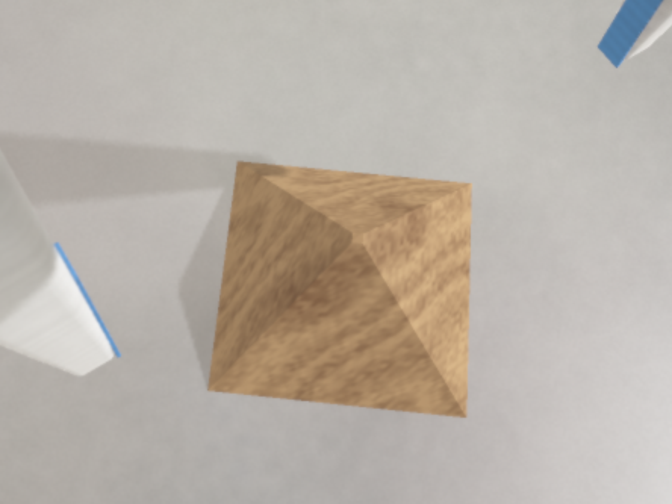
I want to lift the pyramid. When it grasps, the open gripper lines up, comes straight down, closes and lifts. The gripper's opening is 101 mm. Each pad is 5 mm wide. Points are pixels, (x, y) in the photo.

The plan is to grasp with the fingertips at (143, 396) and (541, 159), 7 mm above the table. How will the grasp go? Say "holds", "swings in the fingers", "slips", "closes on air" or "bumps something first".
slips
